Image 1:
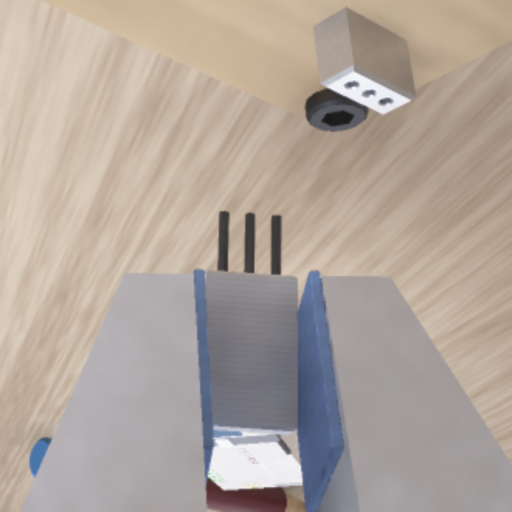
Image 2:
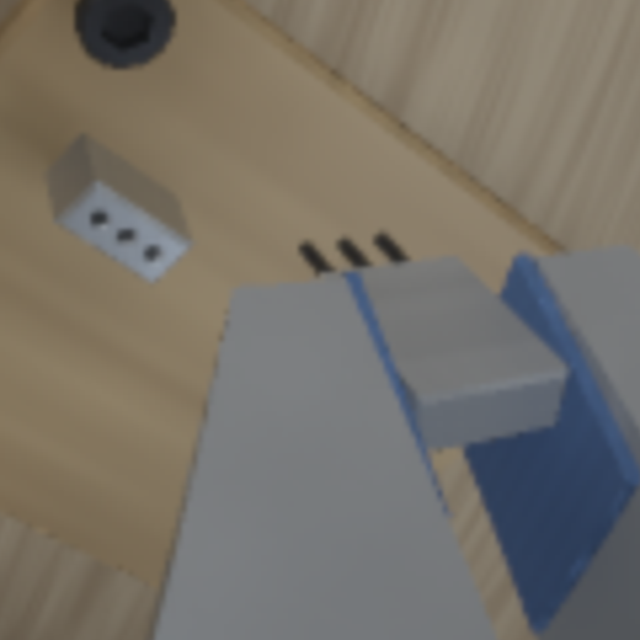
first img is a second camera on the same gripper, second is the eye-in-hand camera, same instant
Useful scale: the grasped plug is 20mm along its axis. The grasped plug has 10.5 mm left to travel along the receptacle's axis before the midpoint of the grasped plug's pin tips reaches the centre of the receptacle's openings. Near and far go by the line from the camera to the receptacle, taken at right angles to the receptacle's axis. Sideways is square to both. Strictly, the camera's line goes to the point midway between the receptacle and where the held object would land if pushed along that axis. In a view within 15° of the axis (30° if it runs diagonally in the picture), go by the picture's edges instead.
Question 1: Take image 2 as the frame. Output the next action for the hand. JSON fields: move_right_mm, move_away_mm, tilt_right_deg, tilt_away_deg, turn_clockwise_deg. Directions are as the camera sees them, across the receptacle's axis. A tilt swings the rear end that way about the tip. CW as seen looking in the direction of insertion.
{"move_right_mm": -13.0, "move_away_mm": 0.3, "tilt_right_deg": -6, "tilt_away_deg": 5, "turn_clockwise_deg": 38}
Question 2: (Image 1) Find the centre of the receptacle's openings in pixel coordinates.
(369, 93)
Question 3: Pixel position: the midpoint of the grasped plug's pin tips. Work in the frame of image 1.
(250, 214)
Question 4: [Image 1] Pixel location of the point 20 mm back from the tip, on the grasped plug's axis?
(246, 427)
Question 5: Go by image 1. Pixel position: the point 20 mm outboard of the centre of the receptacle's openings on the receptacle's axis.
(396, 286)
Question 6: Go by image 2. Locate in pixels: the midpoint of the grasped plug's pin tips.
(344, 243)
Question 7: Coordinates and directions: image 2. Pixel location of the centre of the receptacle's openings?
(126, 237)
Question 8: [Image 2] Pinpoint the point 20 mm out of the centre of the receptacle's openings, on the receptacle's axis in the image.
(177, 426)
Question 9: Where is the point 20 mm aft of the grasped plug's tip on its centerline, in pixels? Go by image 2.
(489, 412)
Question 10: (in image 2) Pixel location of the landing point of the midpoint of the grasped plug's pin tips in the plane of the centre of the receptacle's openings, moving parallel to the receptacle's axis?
(299, 161)
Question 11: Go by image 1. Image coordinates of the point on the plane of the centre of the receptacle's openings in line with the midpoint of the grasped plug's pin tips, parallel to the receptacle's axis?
(243, 120)
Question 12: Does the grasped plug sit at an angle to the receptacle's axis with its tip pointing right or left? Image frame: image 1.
Right
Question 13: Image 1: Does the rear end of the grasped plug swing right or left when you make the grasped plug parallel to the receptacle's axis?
Right
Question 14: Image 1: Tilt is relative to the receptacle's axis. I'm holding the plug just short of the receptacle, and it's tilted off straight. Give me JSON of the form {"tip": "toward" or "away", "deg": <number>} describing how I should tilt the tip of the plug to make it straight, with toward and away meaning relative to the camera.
{"tip": "away", "deg": 6}
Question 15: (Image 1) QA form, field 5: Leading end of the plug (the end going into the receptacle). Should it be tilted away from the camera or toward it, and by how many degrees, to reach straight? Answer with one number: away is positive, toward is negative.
6°
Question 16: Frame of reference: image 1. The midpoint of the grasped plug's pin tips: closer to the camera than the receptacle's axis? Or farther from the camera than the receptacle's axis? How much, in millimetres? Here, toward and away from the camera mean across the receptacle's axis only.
Farther, 2.9 mm
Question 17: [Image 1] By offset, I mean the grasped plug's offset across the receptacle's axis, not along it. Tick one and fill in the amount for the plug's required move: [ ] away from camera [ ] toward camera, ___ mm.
Toward camera, 2.9 mm
